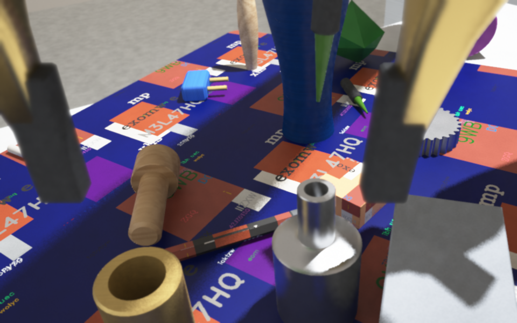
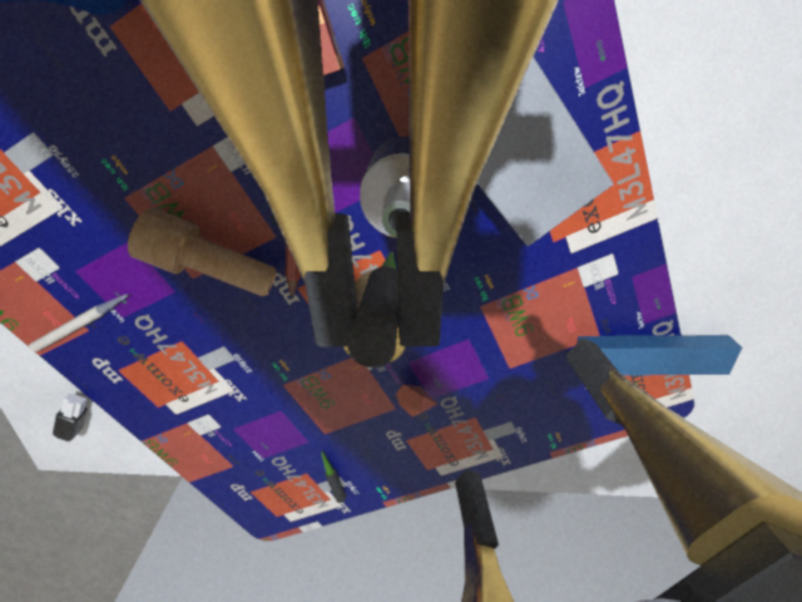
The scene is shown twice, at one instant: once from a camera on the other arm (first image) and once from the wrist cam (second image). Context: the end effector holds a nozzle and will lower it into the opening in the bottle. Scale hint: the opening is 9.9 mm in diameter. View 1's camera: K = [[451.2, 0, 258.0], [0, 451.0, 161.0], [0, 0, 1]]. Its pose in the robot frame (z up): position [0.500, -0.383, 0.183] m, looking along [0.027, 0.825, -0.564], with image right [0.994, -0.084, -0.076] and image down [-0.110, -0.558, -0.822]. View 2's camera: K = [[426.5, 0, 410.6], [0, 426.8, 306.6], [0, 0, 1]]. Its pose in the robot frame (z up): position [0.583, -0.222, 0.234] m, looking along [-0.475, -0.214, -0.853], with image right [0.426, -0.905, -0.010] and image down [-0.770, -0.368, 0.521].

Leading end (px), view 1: (318, 101)
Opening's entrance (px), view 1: (316, 189)
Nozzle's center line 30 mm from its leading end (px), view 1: (326, 15)
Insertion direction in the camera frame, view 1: [0.08, 0.82, 0.56]
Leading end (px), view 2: (391, 253)
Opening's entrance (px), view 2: (400, 219)
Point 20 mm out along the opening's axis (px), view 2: (398, 239)
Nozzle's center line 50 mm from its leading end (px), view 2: (376, 324)
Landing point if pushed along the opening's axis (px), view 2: (396, 214)
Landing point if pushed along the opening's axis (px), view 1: (318, 184)

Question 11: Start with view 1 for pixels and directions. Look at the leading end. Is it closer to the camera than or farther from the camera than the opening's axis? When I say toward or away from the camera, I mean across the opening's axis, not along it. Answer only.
Farther

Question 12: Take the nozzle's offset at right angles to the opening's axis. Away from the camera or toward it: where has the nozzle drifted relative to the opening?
Away from it

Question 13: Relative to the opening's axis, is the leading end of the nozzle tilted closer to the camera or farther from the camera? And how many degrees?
Closer, 4.5 degrees

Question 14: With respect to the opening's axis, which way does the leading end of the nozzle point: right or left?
Left

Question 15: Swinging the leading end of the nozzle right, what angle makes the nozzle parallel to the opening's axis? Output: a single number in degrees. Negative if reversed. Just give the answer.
5.1

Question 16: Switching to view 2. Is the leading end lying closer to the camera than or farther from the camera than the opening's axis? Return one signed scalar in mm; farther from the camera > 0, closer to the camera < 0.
-2

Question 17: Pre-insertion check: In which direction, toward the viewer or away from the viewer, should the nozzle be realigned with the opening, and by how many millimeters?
Away from the viewer, 2 mm
